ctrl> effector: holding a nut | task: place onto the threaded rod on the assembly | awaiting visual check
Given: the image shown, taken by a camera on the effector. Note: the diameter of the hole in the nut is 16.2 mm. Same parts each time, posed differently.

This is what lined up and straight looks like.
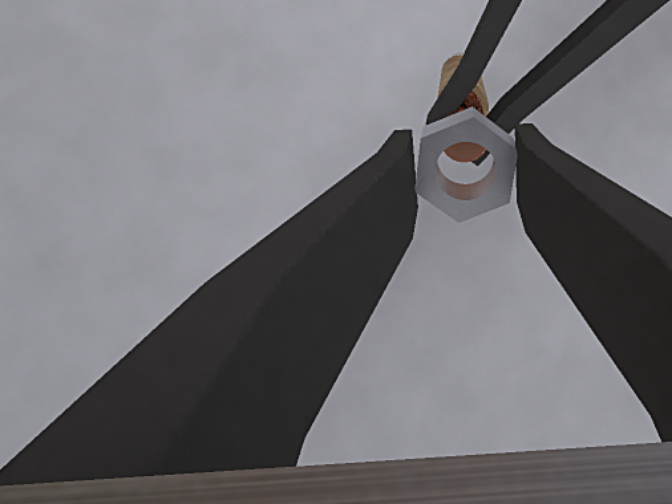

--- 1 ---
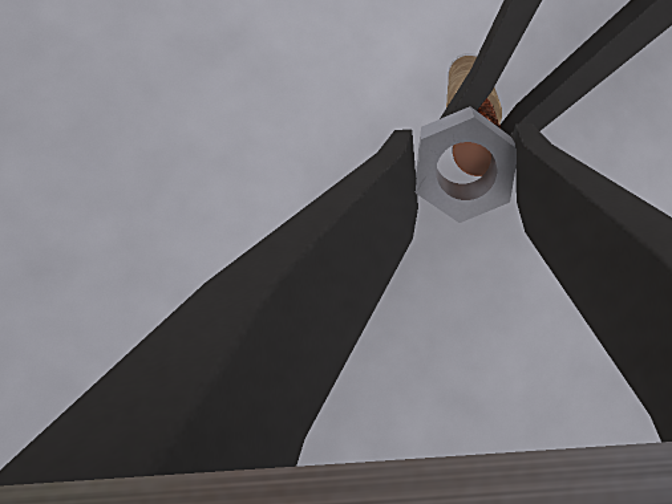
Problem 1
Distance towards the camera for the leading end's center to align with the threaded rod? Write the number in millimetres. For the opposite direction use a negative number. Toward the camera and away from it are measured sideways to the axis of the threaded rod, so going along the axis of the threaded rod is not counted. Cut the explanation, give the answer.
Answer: 0.1

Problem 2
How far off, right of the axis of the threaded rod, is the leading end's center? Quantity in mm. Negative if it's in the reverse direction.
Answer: -4.8

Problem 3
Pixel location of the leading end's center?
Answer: (463,156)

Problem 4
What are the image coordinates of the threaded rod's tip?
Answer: (479,151)

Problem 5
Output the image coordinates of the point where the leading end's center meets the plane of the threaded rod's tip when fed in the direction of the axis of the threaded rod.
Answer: (463,153)

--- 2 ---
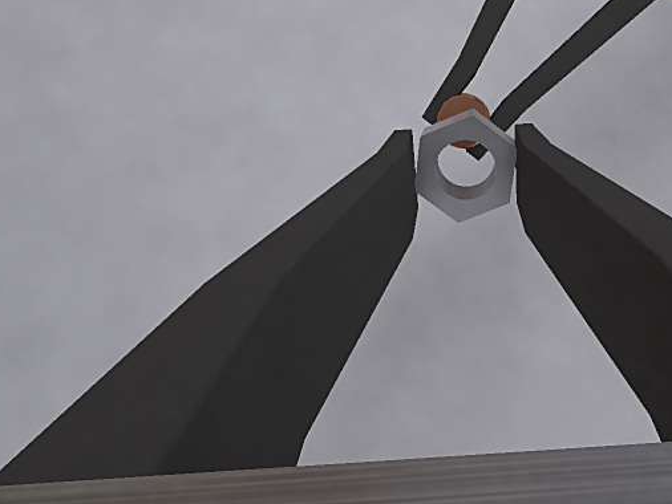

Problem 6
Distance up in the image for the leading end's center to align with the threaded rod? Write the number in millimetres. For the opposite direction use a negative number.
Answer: 10.6

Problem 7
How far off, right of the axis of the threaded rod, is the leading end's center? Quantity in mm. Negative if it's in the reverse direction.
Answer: 0.7

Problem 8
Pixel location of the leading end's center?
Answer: (466,159)

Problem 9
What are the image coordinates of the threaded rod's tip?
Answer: (463,121)

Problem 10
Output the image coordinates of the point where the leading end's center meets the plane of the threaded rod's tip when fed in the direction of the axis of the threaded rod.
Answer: (466,158)

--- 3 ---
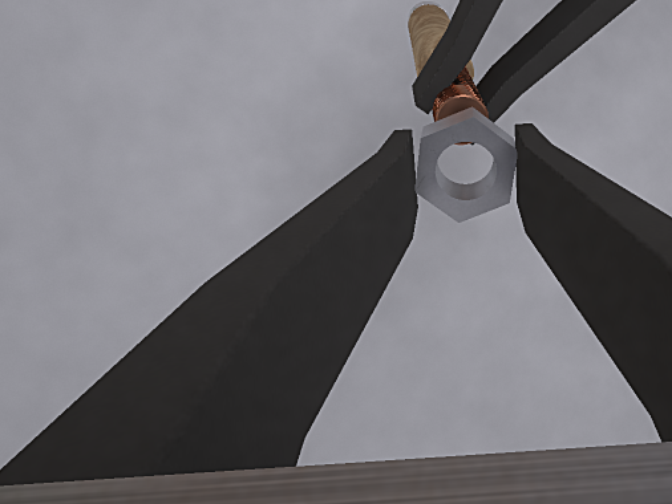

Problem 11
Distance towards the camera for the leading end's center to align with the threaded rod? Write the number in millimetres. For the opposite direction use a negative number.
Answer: 8.3

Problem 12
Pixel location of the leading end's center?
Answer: (465,157)

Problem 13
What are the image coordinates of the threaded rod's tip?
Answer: (462,120)

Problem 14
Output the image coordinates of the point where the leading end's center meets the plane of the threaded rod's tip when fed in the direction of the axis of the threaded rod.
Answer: (462,148)
